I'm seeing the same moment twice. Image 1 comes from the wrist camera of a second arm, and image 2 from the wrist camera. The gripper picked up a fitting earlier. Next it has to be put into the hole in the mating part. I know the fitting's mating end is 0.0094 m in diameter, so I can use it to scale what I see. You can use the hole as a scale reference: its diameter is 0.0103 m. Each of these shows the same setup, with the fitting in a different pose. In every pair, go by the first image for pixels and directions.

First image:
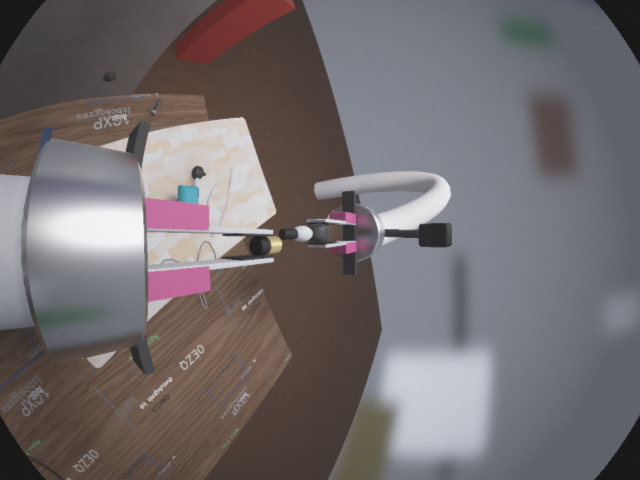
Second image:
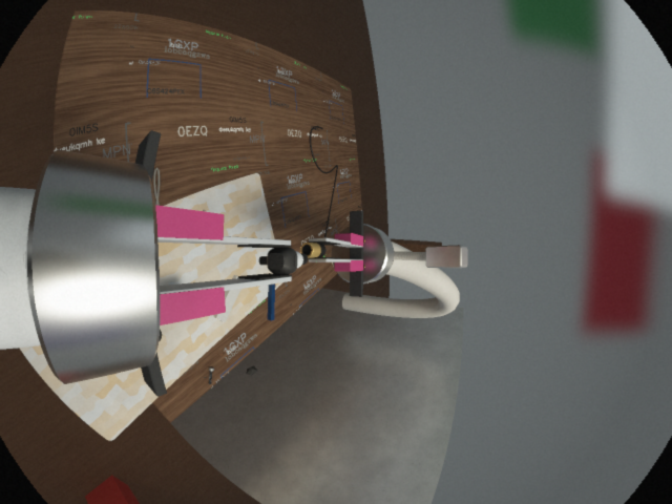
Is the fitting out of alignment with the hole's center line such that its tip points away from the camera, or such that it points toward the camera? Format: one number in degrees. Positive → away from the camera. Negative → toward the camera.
15

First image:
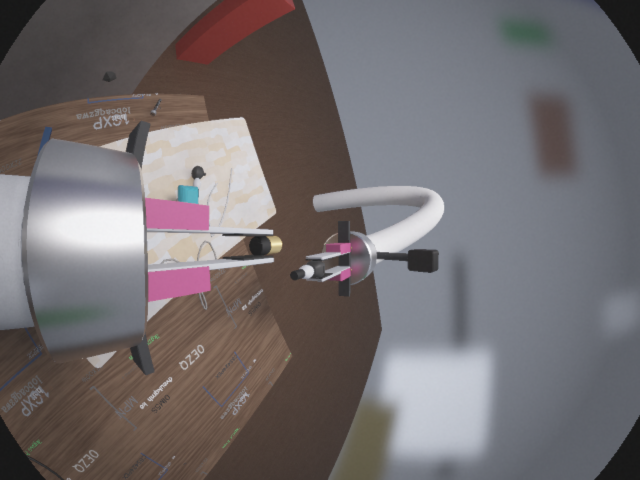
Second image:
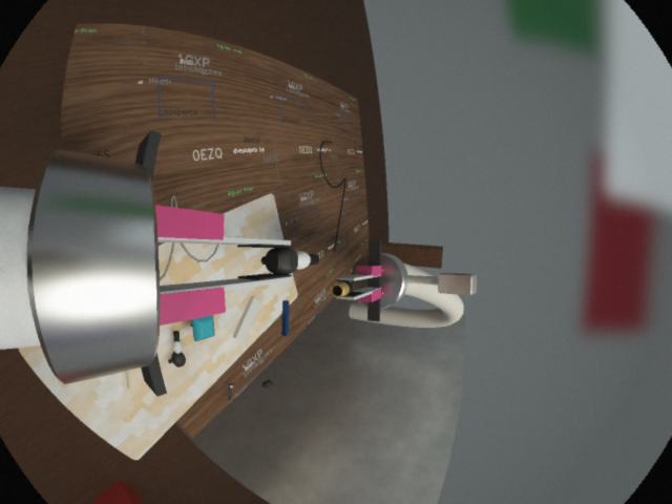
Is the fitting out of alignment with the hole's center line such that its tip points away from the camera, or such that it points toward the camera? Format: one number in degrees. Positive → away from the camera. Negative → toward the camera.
0

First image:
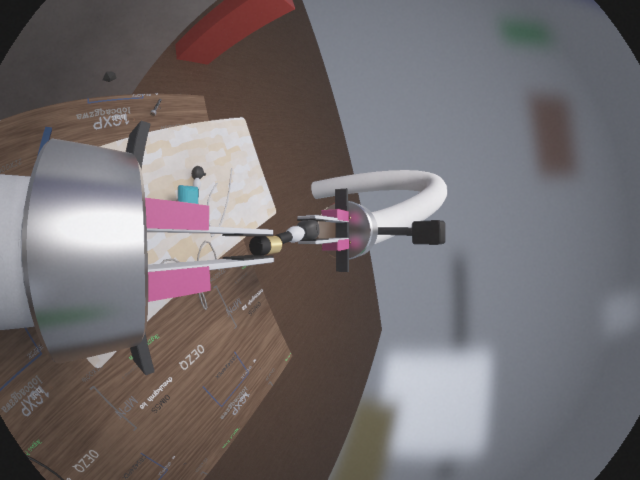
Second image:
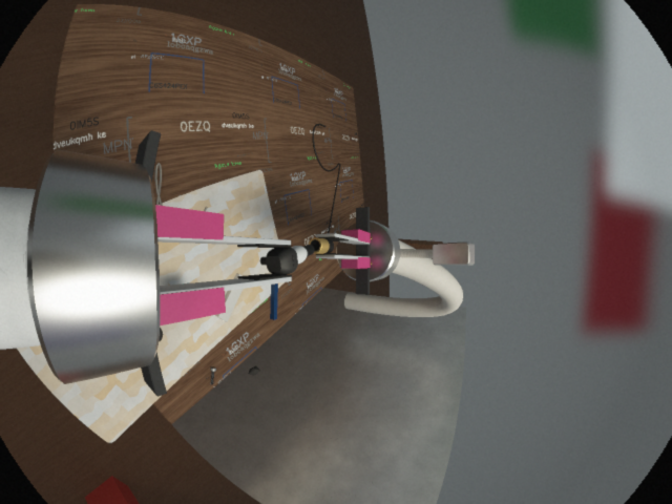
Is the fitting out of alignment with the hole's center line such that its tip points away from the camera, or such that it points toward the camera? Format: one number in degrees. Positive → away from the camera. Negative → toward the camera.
7

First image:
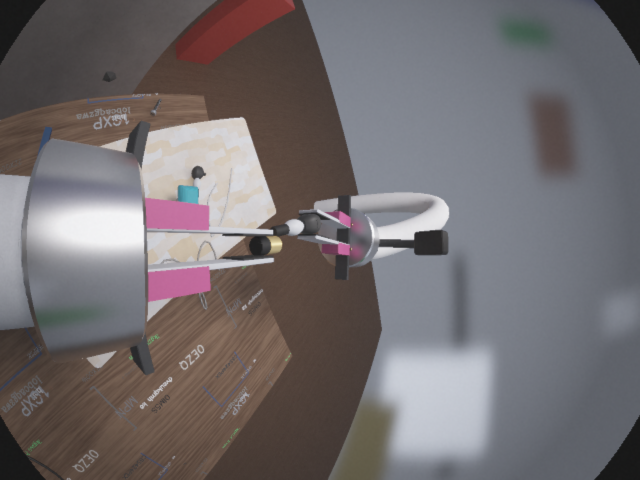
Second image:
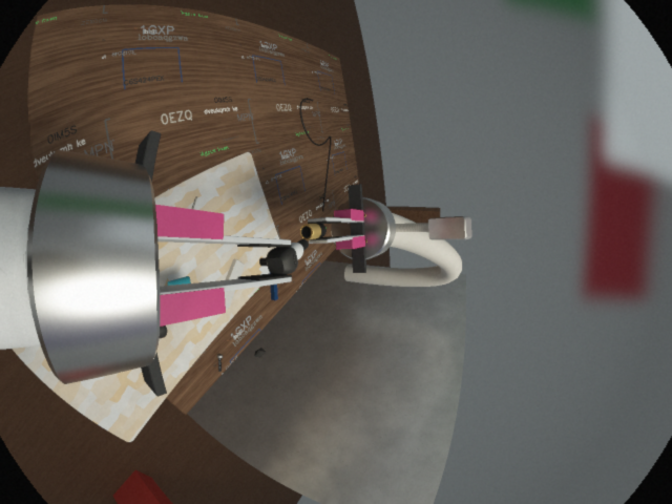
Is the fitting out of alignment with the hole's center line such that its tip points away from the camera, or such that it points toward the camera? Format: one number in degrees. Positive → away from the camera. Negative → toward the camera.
13
